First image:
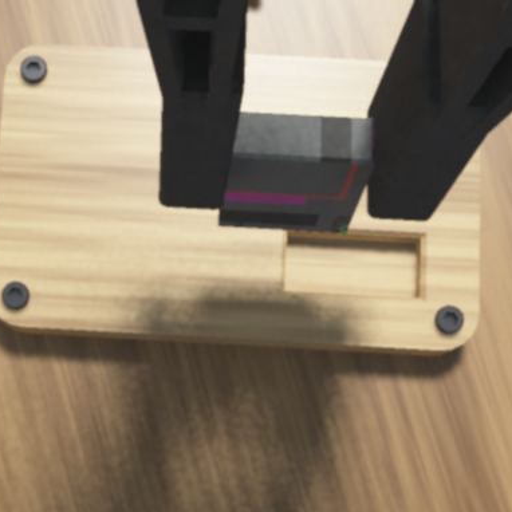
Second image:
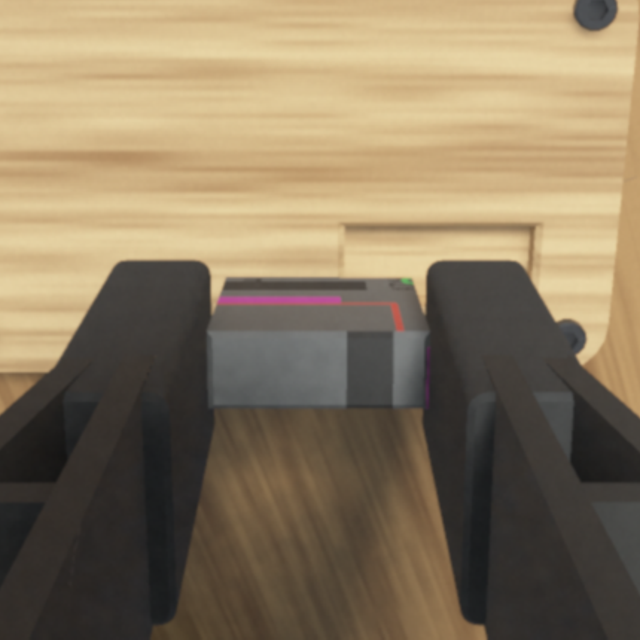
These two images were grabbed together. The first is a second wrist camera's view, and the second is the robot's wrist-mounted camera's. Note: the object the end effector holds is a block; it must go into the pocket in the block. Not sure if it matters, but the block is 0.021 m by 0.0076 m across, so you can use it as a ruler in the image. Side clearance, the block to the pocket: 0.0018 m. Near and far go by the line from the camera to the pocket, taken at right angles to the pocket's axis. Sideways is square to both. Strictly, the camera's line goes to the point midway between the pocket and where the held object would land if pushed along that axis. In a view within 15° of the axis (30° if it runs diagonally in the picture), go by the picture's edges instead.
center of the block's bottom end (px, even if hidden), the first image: (281, 210)
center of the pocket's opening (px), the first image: (353, 263)
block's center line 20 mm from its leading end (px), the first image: (298, 151)
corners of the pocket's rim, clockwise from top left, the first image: (287, 229), (422, 236), (421, 297), (285, 289)
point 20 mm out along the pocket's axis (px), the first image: (375, 236)
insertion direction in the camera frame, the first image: [0.01, 0.17, 0.99]
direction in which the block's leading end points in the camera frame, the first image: [0.00, 0.34, 0.94]
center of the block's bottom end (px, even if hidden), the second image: (318, 308)
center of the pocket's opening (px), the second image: (439, 269)
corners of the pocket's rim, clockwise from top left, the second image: (344, 228), (536, 228), (530, 309), (344, 308)
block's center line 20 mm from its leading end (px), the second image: (318, 358)
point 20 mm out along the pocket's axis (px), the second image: (454, 335)
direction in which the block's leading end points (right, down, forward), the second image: [0.00, -0.22, 0.98]
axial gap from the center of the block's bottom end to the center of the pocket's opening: 20 mm
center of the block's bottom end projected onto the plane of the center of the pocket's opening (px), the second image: (319, 244)
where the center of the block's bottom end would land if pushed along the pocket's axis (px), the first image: (269, 240)

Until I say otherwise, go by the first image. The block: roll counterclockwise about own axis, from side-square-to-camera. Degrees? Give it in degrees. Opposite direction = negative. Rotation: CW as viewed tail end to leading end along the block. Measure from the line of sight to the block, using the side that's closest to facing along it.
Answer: 13

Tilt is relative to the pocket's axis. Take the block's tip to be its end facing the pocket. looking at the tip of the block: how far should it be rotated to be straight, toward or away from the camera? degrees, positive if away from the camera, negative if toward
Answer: +9°

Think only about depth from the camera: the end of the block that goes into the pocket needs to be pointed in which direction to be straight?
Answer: Away from the camera

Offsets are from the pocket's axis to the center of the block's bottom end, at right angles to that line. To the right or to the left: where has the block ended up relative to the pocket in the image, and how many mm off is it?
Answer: To the left, 15 mm

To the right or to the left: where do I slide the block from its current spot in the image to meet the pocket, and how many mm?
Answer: To the right, 15 mm
